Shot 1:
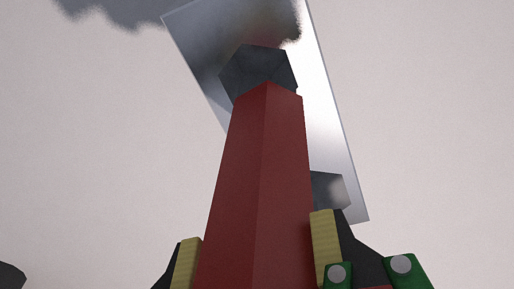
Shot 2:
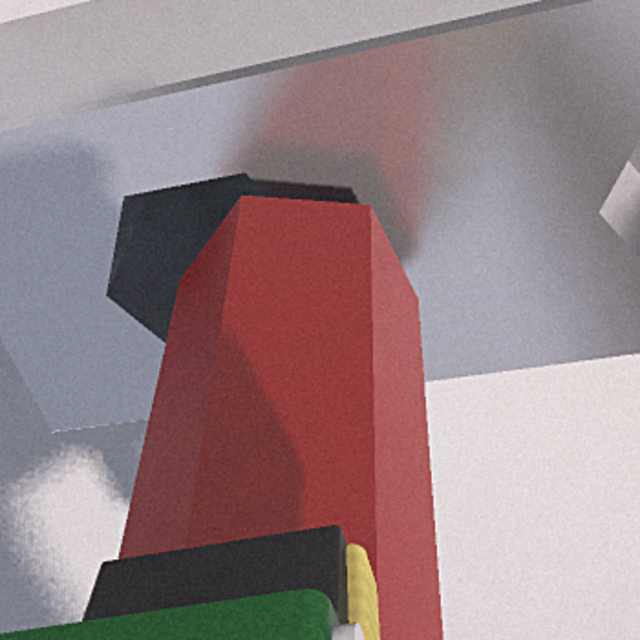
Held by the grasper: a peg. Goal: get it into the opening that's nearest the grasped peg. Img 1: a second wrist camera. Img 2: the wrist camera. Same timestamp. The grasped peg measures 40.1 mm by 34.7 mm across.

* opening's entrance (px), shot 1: (258, 81)
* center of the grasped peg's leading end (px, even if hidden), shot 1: (269, 112)
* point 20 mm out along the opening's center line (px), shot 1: (257, 99)
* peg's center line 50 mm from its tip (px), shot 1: (265, 179)
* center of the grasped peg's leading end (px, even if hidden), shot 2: (299, 285)
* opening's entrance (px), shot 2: (217, 276)
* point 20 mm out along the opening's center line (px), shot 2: (197, 345)
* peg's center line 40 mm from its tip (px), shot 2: (286, 458)
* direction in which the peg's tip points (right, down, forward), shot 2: [0.06, -0.68, 0.73]
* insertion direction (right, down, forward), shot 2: [0.11, -0.65, 0.75]
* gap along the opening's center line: 0.72 cm
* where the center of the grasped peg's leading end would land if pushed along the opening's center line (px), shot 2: (303, 261)
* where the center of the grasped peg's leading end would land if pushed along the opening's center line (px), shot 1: (269, 105)
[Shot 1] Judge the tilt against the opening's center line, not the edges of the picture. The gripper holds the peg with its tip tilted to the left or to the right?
The tip is tilted to the right.
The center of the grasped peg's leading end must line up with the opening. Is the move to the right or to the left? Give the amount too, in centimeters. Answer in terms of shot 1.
left, 0.62 cm
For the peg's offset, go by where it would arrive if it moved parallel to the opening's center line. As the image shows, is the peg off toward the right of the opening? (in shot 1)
Yes
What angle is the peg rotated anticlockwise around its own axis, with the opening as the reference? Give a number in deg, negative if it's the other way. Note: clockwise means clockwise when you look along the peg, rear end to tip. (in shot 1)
-18.3
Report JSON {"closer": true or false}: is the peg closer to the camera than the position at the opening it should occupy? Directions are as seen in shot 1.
{"closer": false}
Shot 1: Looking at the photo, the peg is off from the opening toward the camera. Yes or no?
No
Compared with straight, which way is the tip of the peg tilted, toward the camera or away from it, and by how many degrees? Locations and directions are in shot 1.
Toward the camera, 3.2°
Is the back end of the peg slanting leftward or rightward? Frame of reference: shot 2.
It slants rightward.
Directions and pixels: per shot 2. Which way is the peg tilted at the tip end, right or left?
Left
